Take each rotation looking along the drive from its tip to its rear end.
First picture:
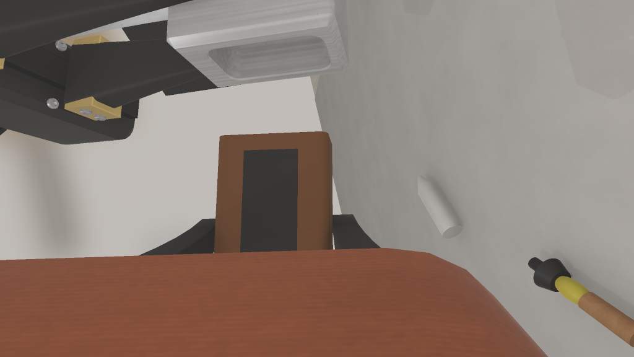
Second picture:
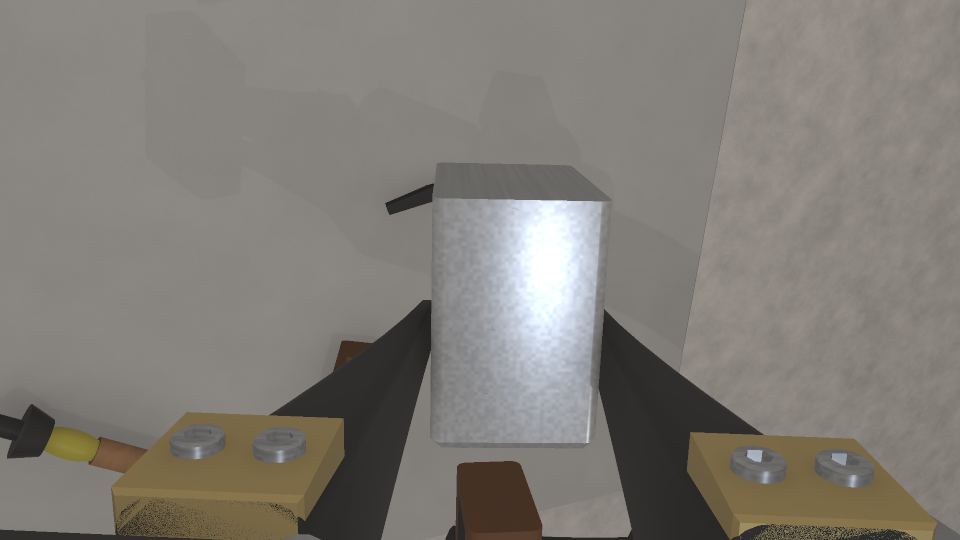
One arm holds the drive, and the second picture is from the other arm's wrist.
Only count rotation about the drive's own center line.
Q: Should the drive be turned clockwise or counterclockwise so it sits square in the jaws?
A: Counterclockwise
